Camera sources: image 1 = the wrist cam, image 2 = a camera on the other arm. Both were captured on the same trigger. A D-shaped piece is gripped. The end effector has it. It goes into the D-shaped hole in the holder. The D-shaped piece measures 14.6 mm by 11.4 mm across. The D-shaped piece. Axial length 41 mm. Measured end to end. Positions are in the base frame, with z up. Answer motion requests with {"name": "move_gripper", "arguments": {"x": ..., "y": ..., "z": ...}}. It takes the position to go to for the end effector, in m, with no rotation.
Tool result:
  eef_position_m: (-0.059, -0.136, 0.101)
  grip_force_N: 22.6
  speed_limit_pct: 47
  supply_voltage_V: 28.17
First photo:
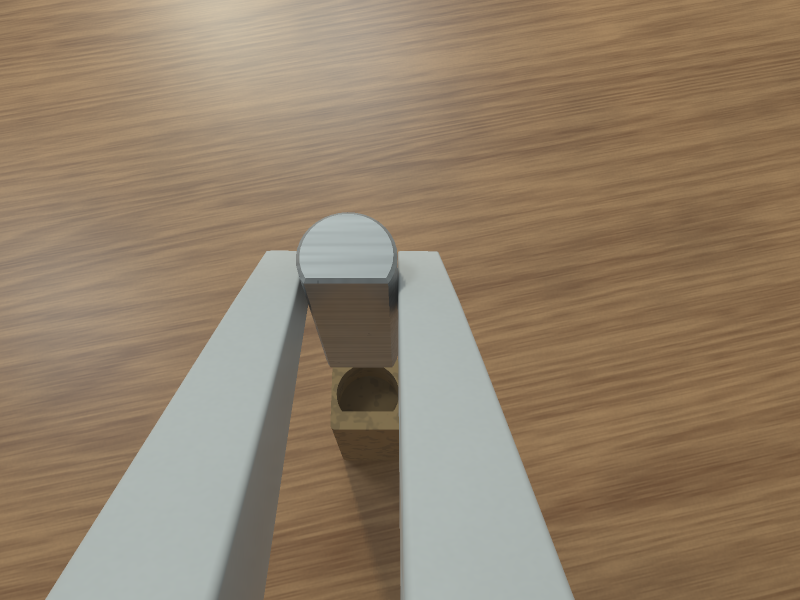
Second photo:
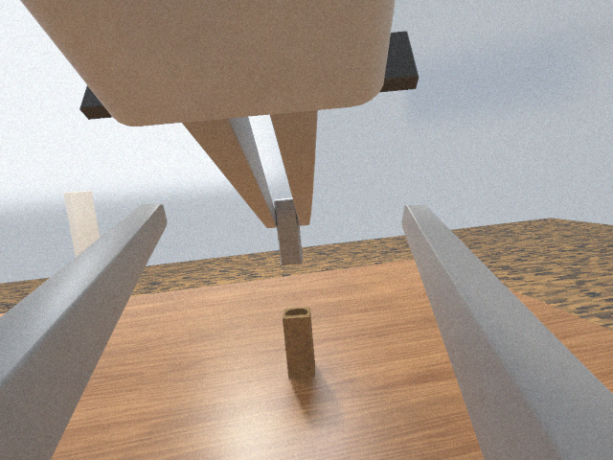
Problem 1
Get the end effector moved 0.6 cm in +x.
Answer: {"name": "move_gripper", "arguments": {"x": -0.053, "y": -0.136, "z": 0.101}}
